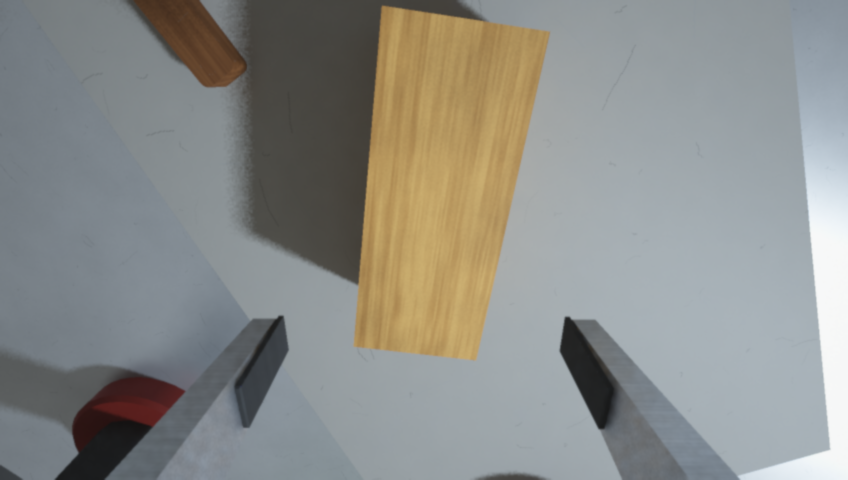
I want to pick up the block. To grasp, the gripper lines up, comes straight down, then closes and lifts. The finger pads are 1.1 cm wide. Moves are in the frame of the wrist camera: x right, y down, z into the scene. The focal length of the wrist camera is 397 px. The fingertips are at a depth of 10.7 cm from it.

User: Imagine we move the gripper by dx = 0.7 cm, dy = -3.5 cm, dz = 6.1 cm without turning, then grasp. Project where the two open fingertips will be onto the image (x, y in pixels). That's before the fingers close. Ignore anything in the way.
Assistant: (353, 215) and (528, 216)

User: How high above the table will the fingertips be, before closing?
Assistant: 6.5 cm

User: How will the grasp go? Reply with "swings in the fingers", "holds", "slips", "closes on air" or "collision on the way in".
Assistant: closes on air

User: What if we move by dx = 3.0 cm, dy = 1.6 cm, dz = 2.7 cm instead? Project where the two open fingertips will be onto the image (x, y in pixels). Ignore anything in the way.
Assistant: (402, 359) and (621, 360)

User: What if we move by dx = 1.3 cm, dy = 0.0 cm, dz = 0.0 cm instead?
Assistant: (336, 332) and (611, 333)

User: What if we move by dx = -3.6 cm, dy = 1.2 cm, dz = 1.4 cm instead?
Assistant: (185, 360) and (428, 361)

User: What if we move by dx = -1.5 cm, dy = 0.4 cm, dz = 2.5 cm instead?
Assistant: (266, 325) and (488, 326)
